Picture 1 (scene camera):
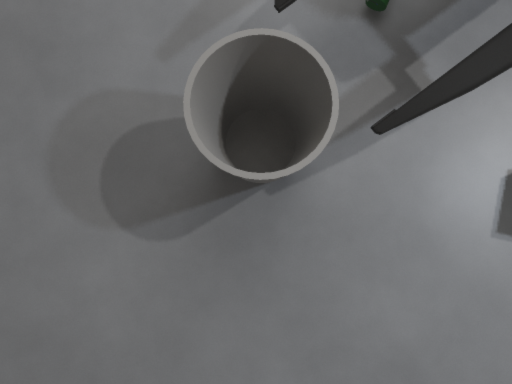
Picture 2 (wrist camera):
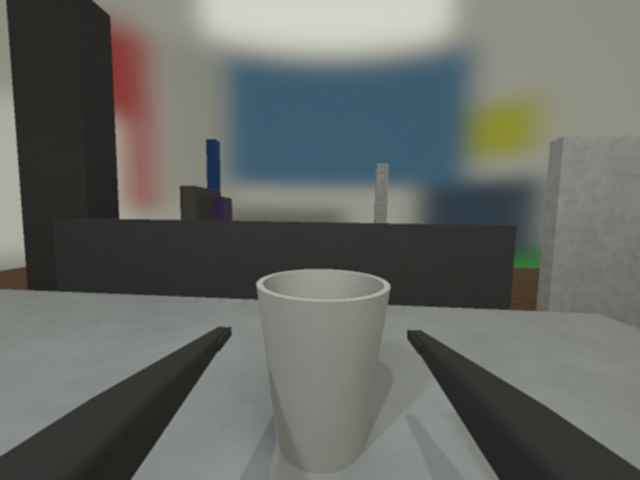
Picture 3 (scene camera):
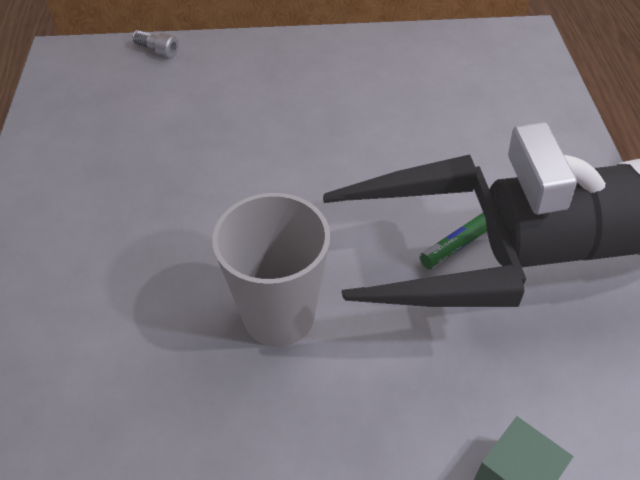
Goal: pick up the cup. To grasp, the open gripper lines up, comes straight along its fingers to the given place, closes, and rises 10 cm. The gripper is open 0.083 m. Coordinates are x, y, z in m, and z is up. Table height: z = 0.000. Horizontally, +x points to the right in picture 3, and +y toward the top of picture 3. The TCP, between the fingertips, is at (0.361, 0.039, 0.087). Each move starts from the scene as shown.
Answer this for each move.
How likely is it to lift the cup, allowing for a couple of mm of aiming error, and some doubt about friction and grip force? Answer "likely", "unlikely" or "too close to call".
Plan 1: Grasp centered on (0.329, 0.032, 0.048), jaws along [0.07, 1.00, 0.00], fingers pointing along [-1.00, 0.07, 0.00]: likely
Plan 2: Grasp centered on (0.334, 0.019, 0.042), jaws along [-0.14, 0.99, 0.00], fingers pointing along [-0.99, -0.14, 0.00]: unlikely
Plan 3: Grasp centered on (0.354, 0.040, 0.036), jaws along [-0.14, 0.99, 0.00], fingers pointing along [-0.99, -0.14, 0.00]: unlikely
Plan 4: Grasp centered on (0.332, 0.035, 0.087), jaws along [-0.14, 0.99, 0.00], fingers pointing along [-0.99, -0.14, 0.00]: likely
